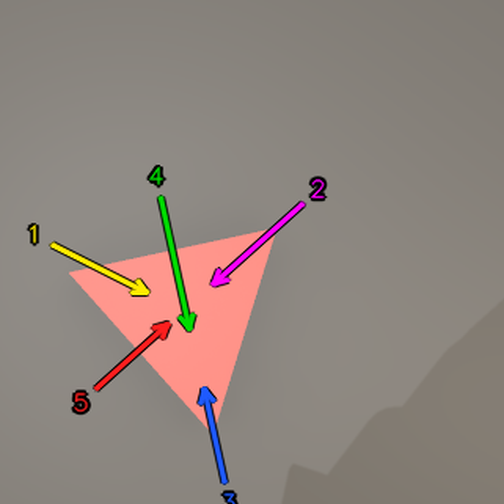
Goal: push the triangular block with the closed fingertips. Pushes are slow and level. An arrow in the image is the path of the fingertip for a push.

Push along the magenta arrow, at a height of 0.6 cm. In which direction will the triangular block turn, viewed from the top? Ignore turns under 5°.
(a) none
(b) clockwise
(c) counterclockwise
a
